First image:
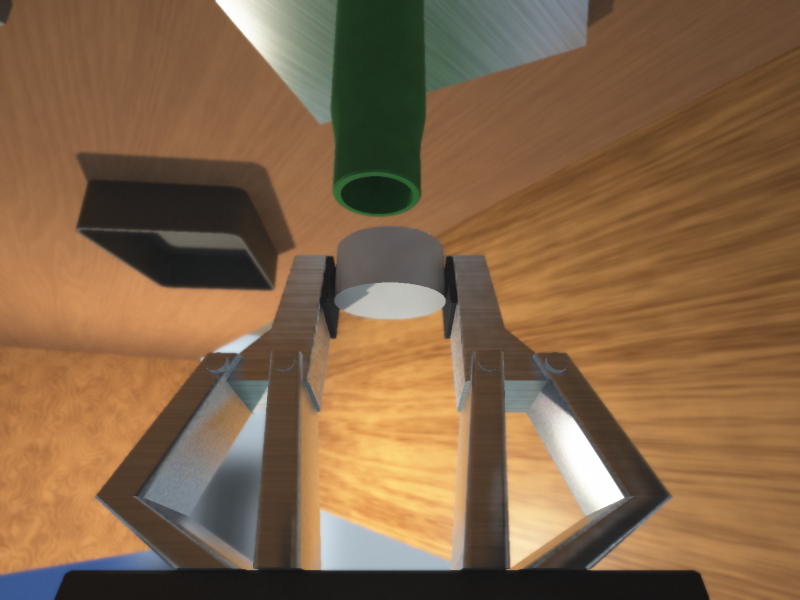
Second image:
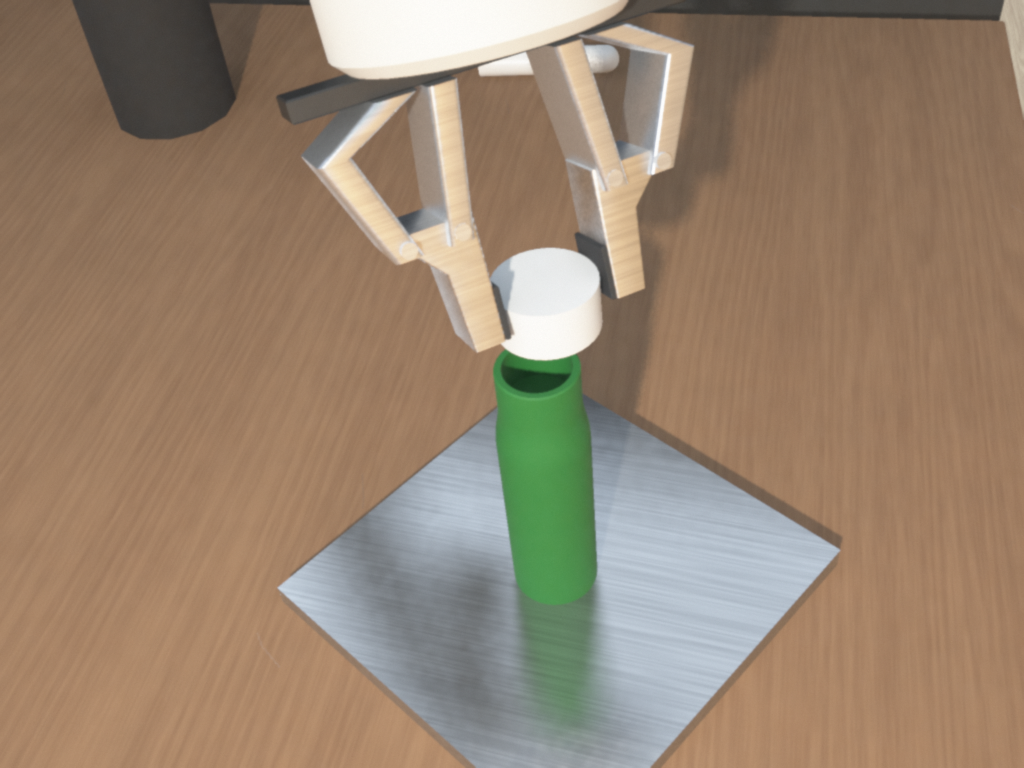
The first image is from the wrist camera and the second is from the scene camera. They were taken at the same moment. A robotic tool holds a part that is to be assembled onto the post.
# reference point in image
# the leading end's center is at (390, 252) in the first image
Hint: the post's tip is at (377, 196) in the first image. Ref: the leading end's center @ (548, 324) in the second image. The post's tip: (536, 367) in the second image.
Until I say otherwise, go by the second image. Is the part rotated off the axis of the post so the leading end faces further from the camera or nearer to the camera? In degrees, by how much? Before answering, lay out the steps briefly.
Leading end at (548, 324)
10 mm back along its center line: (545, 298)
If it were straight, that would be at (546, 299)
The difference has a component of 1.3 px further from the camera
At about 2.31 px/mm, that's 1.3 / 2.31 = 0.6 mm
Its rear end leans asin(0.6 / 10) = 3° that way, so its leading end points nearer to the camera
Answer: nearer, 3°
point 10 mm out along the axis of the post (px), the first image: (376, 226)
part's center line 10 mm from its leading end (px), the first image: (390, 283)
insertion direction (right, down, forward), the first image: [0.00, -0.96, 0.29]
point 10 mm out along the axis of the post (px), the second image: (534, 343)
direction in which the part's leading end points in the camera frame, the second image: [0.11, 0.73, 0.68]
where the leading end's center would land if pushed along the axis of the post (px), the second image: (551, 366)
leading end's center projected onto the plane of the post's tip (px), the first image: (390, 200)
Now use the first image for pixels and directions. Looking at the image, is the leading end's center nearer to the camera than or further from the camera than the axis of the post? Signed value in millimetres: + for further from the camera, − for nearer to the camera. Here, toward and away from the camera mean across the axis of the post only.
1.9
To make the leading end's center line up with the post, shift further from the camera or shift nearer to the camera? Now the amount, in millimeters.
nearer, 1.9 mm
